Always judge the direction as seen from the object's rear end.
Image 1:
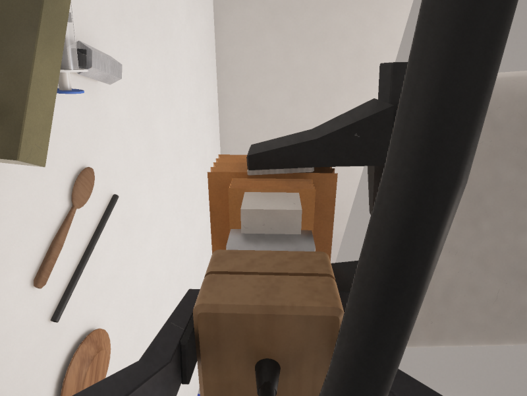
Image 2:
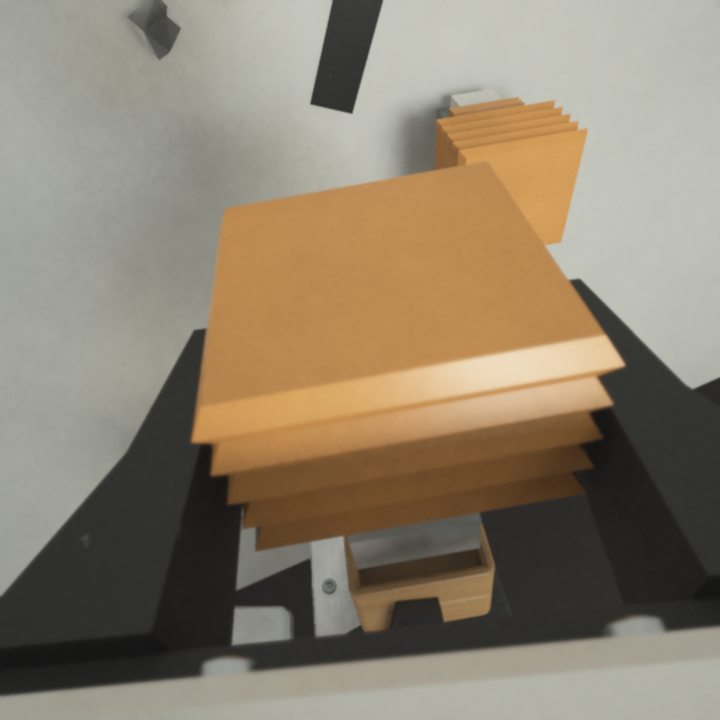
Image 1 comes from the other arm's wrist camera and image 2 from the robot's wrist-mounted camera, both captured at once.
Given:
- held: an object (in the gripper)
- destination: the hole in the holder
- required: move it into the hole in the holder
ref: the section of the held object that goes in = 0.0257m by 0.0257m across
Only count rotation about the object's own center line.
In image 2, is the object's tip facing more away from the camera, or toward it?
Away
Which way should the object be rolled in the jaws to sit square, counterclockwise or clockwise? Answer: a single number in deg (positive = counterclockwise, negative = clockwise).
-4
